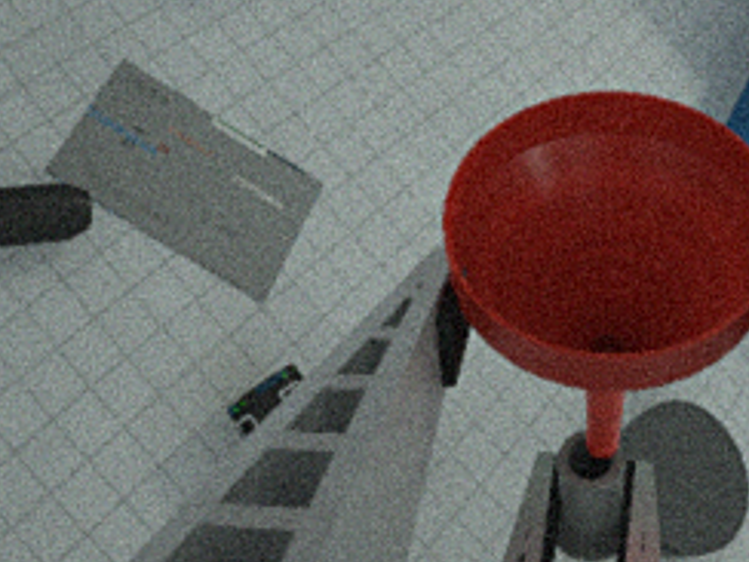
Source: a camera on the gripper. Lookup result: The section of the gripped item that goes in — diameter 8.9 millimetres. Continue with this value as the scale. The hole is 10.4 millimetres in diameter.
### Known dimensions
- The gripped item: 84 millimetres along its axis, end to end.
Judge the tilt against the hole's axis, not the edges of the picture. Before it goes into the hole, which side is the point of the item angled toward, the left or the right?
It's angled toward the left.
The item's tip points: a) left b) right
a
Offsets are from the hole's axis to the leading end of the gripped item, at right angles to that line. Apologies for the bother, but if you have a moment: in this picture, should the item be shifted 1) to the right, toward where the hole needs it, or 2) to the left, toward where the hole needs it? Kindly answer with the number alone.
2
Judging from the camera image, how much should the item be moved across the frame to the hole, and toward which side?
2.9 mm toward the left
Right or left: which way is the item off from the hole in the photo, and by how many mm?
Right, 2.9 mm
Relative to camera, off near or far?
Far
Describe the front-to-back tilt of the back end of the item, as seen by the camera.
Leaning away from the camera
